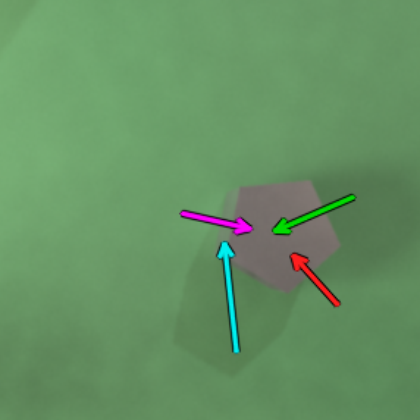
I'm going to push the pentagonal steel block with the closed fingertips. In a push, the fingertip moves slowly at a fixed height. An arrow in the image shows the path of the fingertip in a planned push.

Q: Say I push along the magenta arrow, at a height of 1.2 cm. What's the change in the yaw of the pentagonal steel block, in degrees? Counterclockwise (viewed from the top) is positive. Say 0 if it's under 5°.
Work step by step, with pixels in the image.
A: The push goes from (182, 213) to (249, 228).
In the image, it goes mostly right.
The center of mass is at (271, 232).
The push's line passes through the center of mass.
Pushing right, through the center of mass, slides it with almost no turn.
Answer: 0
